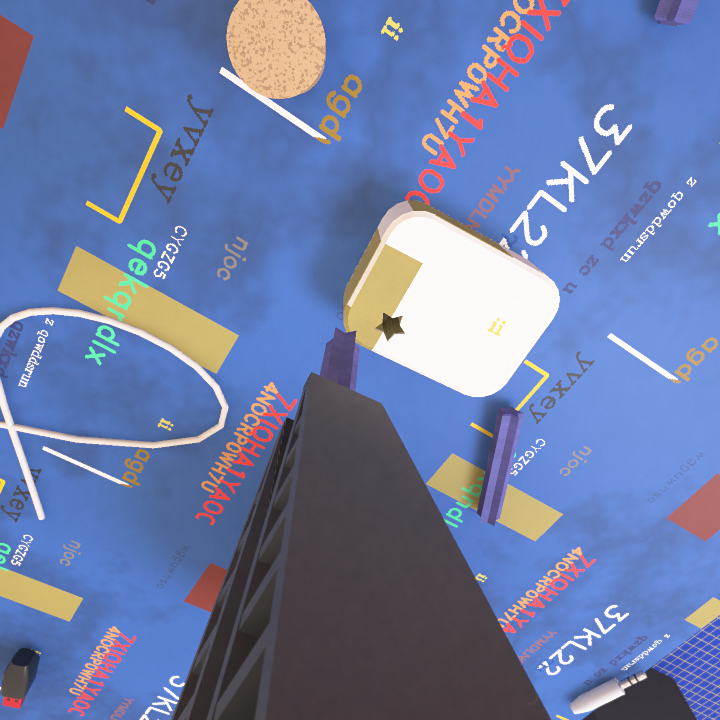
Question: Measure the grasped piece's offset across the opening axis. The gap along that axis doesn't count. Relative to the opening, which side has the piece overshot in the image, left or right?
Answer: Left

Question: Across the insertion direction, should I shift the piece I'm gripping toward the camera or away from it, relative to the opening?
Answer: I should shift it away from the camera.

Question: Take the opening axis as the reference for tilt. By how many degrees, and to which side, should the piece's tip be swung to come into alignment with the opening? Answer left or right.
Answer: 4 degrees, left

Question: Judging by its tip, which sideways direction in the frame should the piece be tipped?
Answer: Left

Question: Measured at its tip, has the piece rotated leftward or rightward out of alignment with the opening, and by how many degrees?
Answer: Rightward, 4°

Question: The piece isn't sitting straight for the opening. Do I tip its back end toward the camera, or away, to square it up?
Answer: Toward
